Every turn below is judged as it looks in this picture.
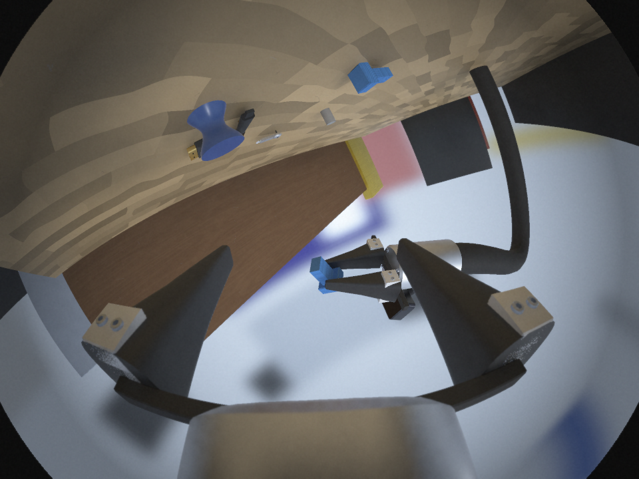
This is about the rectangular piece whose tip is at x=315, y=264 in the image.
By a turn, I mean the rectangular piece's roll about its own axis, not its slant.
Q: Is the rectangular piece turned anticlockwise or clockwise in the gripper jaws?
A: clockwise
